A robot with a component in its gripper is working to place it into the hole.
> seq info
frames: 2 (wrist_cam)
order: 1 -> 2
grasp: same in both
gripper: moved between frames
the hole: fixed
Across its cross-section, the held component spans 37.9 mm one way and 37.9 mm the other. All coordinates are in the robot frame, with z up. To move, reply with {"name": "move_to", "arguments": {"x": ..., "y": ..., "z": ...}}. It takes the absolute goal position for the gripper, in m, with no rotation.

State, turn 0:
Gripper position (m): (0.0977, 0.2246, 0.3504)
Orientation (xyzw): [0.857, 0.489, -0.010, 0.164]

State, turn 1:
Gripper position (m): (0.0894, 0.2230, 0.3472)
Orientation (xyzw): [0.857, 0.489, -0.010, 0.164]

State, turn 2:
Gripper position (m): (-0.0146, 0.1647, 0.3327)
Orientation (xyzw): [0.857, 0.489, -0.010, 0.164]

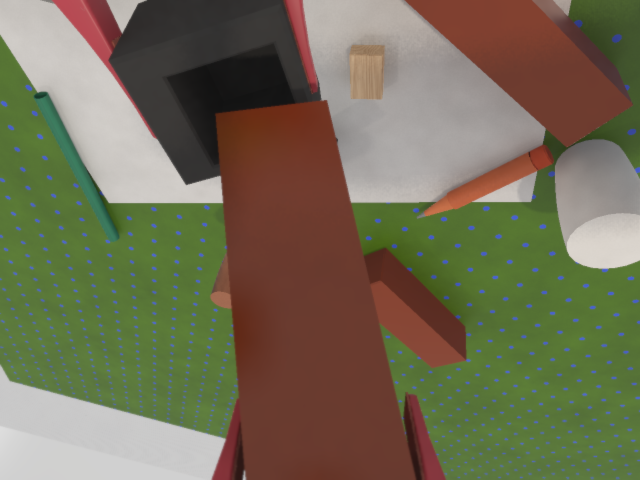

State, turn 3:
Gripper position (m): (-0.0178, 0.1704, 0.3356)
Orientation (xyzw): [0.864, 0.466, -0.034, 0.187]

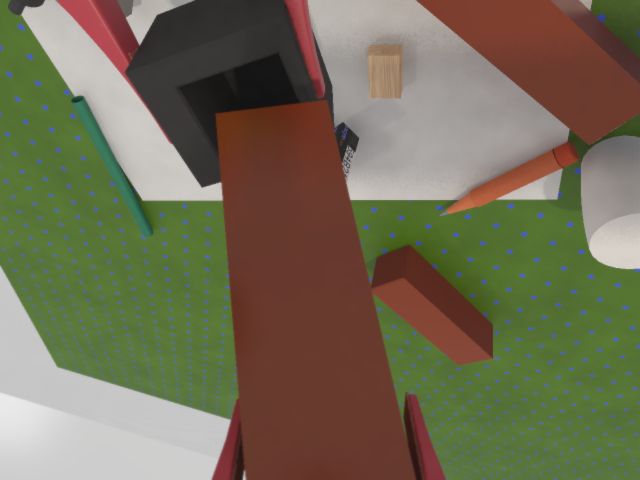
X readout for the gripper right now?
-0.0178 m

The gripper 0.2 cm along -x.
{"name": "move_to", "arguments": {"x": -0.0198, "y": 0.1704, "z": 0.3356}}

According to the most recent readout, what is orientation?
[0.864, 0.466, -0.034, 0.187]
